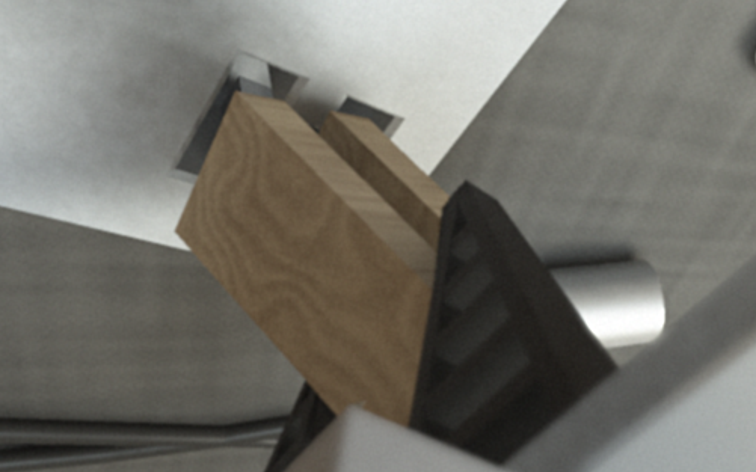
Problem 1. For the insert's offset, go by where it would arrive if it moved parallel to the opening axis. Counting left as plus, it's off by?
2.3 mm
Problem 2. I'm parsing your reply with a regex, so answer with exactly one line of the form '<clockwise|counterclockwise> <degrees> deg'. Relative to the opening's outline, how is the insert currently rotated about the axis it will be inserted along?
clockwise 2 deg
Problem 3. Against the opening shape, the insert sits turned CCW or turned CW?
CW
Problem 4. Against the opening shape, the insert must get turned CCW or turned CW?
CCW
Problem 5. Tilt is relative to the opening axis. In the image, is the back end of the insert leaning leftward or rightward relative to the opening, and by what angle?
Rightward, 25°
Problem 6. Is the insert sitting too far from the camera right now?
No
